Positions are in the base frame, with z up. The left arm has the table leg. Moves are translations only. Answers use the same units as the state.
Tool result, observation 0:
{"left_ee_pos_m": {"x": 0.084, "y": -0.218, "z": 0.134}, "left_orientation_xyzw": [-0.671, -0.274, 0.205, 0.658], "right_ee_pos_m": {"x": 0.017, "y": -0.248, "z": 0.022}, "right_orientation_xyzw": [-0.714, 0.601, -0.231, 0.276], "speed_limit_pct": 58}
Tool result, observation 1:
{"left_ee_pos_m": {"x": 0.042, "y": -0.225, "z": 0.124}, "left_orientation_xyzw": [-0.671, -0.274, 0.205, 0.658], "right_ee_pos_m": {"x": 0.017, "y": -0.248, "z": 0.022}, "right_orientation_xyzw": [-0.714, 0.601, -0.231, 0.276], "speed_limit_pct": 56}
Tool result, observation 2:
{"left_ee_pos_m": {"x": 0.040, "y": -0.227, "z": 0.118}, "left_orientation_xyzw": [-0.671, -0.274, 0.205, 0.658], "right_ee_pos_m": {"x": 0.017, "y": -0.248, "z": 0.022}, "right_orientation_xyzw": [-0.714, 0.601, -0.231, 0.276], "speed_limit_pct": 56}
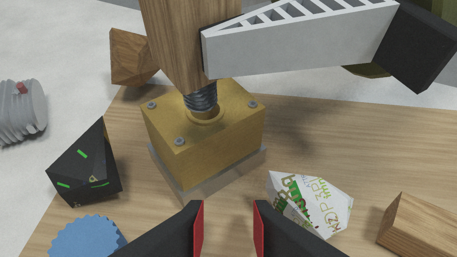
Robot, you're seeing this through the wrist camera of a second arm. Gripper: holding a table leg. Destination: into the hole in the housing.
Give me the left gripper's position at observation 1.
{"x": 0.042, "y": -0.225, "z": 0.124}
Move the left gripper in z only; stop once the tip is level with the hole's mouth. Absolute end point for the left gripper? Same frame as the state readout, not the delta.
{"x": 0.040, "y": -0.227, "z": 0.095}
